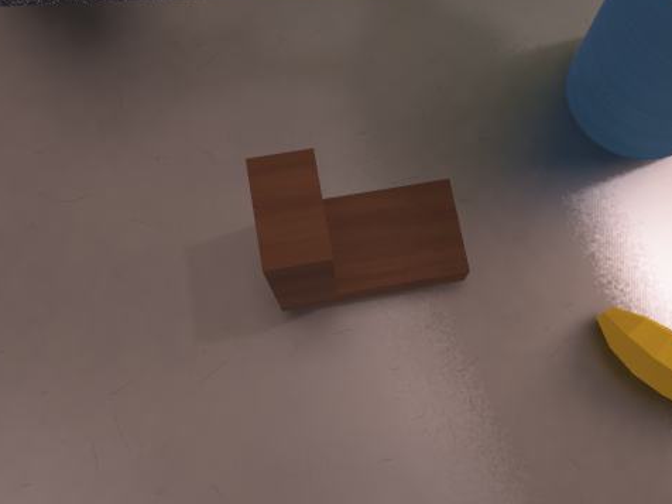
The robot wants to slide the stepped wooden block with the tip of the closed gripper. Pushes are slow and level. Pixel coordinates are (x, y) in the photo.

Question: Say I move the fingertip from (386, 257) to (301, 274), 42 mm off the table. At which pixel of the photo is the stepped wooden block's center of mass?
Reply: (332, 238)

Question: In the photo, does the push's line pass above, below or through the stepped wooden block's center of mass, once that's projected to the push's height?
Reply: Below it

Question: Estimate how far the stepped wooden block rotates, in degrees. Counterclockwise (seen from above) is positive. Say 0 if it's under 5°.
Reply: -25
